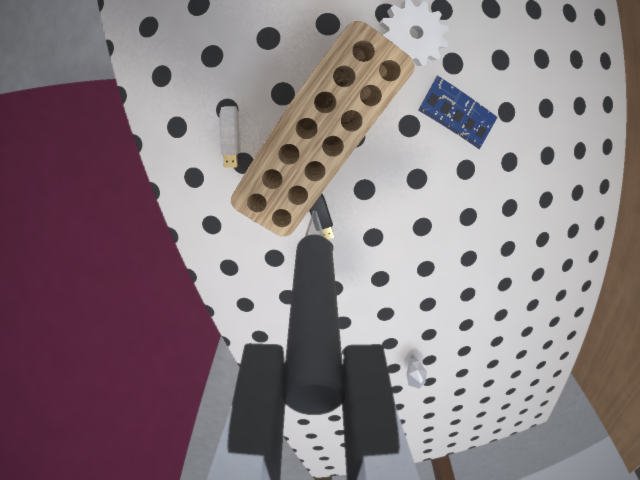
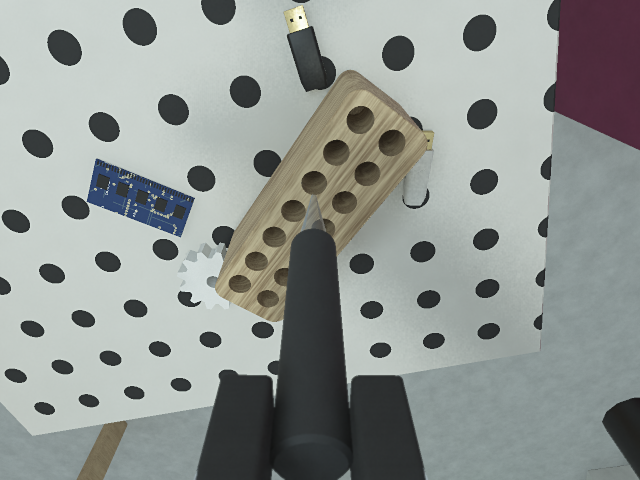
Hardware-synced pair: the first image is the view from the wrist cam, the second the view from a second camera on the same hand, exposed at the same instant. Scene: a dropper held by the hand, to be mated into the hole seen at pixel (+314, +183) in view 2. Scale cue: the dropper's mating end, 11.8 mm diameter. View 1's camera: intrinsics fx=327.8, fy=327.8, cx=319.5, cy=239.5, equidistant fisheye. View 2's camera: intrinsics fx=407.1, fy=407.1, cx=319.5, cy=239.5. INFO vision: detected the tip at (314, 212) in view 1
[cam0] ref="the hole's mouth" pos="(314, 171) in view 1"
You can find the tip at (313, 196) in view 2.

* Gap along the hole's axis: 44.3 mm
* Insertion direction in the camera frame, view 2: [-0.01, -0.50, 0.86]
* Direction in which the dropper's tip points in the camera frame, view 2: [-0.01, -0.50, 0.86]
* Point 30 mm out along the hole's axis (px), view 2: (313, 206)
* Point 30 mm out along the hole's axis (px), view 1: (314, 184)
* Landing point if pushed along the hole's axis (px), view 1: (314, 187)
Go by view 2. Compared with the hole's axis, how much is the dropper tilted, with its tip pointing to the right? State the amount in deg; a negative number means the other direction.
0
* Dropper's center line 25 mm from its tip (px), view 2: (313, 223)
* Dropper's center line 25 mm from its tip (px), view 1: (314, 231)
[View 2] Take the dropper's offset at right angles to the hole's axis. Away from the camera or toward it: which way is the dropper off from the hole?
toward
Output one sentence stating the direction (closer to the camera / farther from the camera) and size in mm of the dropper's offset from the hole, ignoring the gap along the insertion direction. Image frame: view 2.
The dropper is 11.8 mm closer to the camera.
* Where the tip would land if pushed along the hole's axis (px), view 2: (314, 162)
